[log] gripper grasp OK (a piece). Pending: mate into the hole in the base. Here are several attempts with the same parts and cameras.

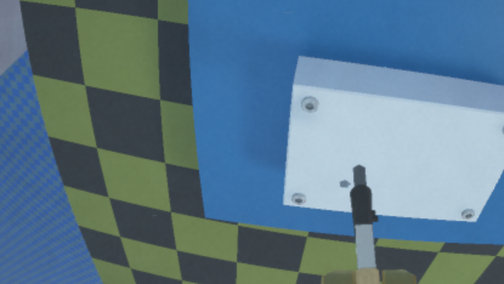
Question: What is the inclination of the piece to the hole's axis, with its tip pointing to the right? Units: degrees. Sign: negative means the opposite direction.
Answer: -2.1
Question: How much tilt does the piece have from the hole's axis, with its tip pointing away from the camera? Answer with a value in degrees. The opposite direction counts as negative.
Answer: -0.5
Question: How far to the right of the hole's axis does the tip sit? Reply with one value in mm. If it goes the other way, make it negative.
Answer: 4.5

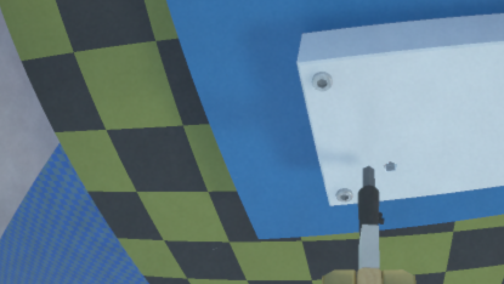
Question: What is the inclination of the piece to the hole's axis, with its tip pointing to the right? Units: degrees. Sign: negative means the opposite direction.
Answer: 2.6
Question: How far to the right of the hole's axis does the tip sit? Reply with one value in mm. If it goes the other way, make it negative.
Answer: -6.4

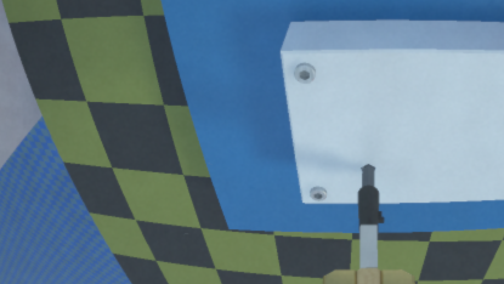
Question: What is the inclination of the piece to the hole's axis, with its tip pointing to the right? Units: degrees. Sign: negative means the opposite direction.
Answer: 0.0
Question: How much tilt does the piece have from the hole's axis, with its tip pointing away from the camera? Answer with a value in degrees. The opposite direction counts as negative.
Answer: 0.0
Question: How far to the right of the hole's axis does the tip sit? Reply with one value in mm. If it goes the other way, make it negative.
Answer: 0.0

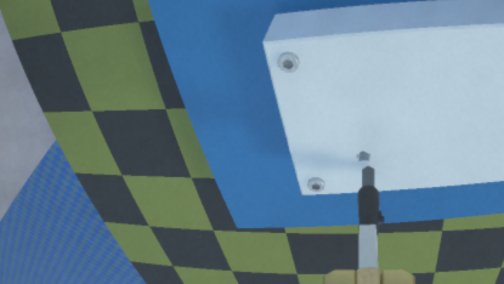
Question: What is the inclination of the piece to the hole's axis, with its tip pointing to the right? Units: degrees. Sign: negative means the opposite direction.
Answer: 0.0
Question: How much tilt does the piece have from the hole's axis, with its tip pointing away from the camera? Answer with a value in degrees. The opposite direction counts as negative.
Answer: 0.0
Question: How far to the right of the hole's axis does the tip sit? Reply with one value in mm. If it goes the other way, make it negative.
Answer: 1.4

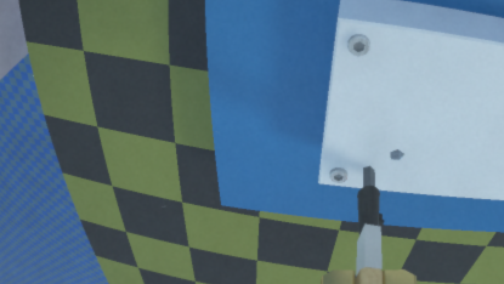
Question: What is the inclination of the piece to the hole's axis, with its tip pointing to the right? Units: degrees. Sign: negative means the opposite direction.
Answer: 0.0
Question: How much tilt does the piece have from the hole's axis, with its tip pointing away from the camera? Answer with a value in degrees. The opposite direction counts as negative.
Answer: 0.0
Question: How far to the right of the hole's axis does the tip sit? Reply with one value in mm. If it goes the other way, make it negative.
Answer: -7.9

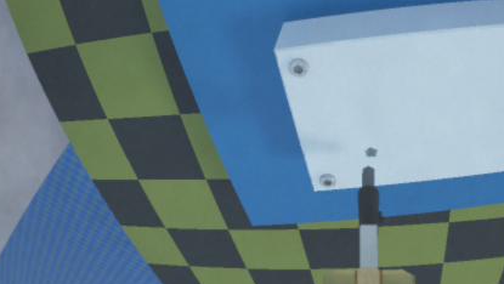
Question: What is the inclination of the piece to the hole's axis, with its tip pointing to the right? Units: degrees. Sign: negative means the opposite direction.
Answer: 0.6
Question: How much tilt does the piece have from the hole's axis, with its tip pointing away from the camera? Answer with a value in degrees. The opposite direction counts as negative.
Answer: 0.4
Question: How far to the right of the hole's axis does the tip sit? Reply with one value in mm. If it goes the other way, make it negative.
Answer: -0.9

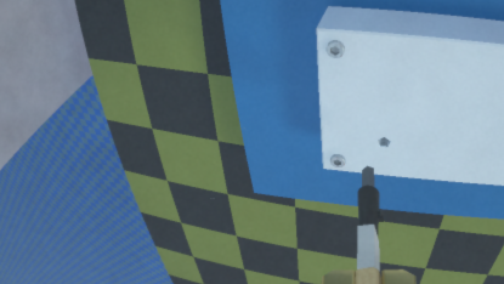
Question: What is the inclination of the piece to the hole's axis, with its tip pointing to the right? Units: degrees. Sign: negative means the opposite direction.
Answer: -7.2
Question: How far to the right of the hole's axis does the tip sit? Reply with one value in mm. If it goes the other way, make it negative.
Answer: -3.2

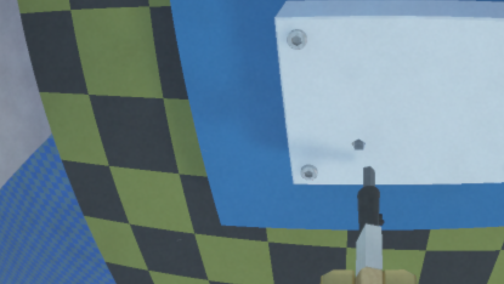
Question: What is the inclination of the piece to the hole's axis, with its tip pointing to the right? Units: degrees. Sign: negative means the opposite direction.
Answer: -0.7
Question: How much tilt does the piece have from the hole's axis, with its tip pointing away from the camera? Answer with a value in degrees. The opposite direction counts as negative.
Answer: -6.7
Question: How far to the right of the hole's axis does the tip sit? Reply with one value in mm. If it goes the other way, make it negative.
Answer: 2.9
